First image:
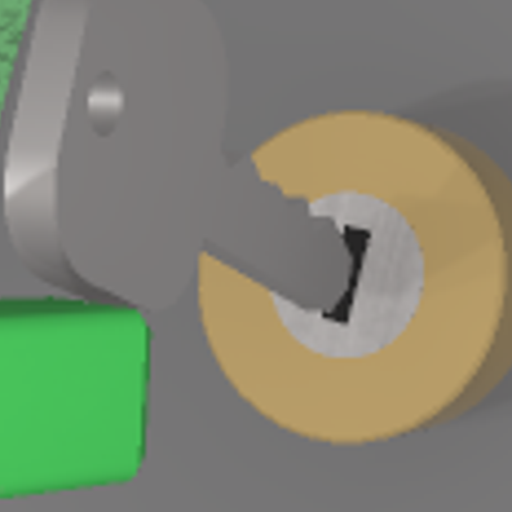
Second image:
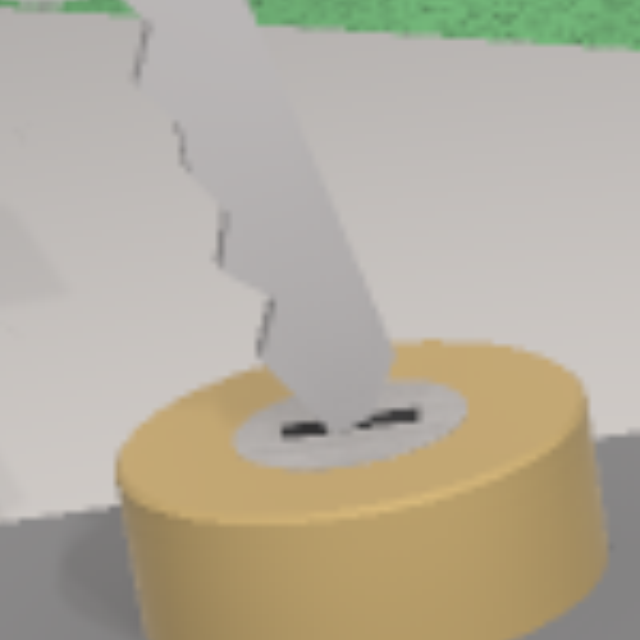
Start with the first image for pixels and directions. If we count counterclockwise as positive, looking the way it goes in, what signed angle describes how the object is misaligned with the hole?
11°
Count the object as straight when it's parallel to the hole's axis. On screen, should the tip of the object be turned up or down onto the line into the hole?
up
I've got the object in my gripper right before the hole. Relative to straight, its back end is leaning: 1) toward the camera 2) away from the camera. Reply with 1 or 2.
1
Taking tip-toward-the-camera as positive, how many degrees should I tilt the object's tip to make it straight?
2 degrees
